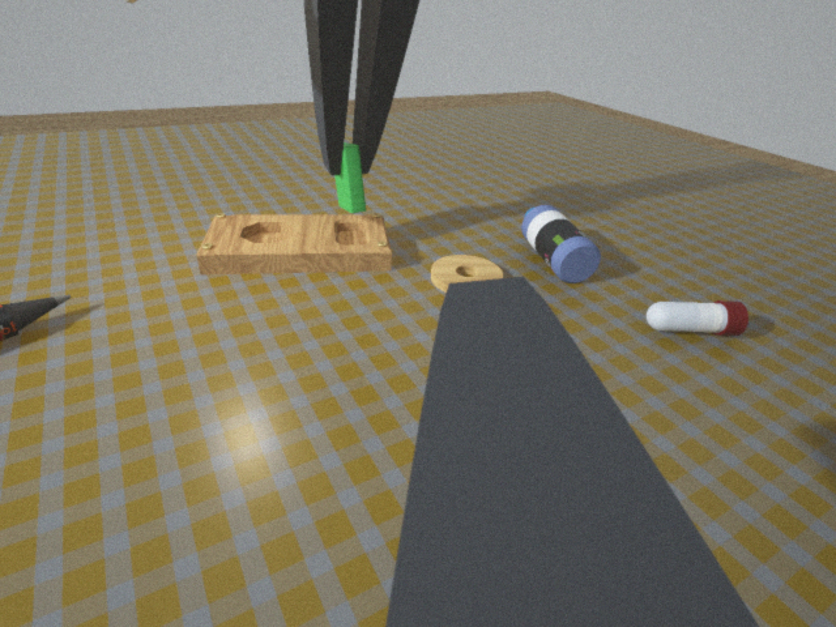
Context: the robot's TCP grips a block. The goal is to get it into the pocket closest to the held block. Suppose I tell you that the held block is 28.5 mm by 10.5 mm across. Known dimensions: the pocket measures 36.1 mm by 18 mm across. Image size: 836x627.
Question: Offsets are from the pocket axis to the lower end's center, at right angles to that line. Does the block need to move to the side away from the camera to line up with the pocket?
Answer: No
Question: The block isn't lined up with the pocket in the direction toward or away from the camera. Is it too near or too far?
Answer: Too far
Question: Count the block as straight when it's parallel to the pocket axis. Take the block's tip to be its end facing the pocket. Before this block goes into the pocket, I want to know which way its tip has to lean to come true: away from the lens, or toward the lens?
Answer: Away from the lens
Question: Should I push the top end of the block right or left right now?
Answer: Right
